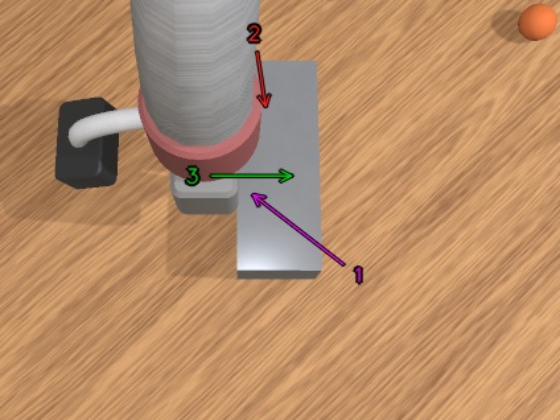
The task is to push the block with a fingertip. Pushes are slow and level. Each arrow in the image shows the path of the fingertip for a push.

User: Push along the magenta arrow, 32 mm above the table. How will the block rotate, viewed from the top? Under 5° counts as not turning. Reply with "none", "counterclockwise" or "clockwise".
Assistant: clockwise
